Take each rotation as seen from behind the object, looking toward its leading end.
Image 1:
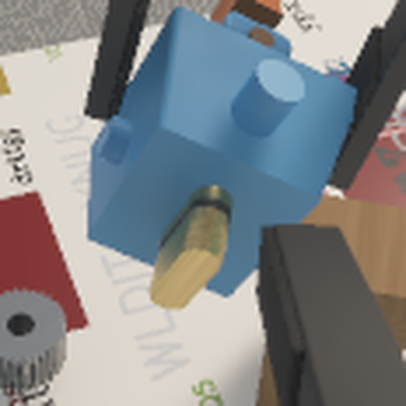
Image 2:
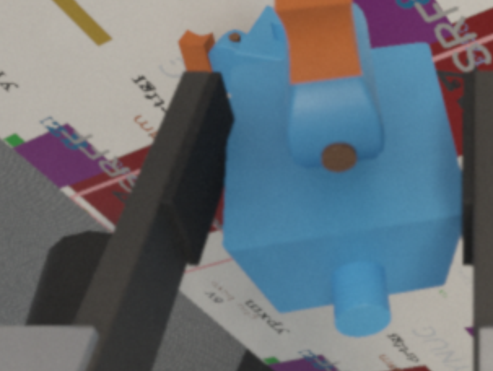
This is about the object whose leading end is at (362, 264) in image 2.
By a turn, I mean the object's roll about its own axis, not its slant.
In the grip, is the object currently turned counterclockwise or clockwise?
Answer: Counterclockwise

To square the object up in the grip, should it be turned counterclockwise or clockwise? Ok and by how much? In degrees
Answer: Clockwise, 11°
